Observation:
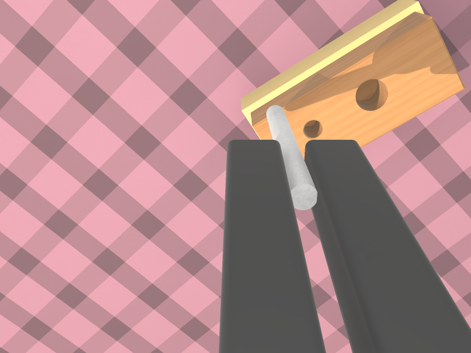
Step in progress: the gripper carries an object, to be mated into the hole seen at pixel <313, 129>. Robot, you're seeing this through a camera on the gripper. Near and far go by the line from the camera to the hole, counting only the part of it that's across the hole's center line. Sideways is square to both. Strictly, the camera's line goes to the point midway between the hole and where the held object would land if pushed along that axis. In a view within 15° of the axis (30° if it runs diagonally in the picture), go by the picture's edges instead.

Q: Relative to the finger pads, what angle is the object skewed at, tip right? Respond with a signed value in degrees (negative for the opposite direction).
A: -1
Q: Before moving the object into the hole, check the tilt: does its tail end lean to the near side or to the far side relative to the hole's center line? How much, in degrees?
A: Near side, 1°
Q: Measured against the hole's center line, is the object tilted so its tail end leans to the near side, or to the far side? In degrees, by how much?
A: Near side, 1°
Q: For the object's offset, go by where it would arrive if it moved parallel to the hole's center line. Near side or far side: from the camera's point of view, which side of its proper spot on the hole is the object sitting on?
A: Near side
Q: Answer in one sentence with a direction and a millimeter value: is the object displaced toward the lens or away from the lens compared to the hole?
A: It is displaced 13 mm toward the lens.
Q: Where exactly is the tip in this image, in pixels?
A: x=275, y=113
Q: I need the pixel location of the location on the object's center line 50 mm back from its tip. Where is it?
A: x=292, y=164
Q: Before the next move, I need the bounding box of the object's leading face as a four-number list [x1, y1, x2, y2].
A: [266, 105, 284, 122]
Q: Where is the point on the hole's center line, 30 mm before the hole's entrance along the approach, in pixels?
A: x=328, y=160
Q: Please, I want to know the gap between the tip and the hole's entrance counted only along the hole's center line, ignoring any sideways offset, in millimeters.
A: 7 mm
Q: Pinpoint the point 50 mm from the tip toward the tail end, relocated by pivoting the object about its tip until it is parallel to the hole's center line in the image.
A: x=291, y=170
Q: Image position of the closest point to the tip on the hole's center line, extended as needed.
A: x=316, y=135
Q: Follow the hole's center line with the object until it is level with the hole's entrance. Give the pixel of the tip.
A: x=273, y=108
